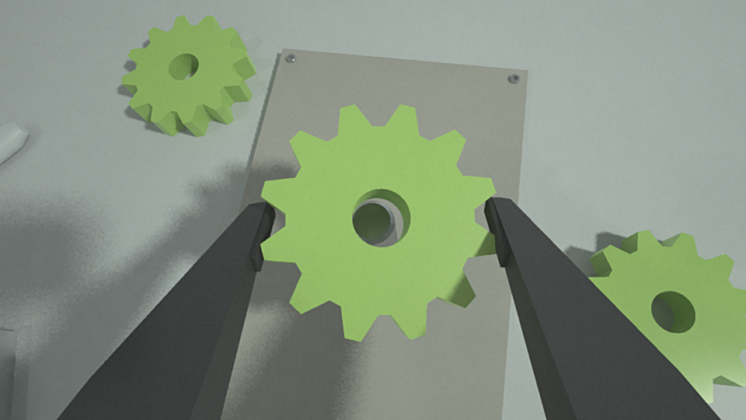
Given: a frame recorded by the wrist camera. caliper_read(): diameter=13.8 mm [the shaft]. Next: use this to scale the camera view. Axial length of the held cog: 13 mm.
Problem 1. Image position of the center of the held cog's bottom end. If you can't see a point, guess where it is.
(377,224)

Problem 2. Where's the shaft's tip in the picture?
(371,220)

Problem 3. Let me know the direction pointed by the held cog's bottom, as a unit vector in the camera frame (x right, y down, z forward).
[-0.07, 0.15, 0.99]

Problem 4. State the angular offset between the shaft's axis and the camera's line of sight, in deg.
17°

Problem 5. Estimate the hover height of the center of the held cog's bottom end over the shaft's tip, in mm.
12.0 mm

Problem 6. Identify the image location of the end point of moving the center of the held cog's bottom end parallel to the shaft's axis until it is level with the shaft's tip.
(380,235)

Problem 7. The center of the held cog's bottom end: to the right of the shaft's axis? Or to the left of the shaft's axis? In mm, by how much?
right, 1.3 mm

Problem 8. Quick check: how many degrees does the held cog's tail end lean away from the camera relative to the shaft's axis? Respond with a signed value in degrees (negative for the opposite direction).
-11

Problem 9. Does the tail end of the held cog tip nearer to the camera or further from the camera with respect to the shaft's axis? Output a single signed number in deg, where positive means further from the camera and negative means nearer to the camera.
-11

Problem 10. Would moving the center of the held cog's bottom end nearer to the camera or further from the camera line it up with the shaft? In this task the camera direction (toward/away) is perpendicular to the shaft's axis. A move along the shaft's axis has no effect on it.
further

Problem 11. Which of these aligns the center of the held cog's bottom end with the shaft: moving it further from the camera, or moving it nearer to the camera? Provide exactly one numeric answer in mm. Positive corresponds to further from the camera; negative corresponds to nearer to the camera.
5.0

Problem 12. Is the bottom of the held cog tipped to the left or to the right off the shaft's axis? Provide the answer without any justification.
left

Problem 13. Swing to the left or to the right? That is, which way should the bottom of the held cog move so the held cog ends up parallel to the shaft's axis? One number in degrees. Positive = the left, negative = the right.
-6

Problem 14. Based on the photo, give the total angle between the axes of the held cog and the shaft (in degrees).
13°
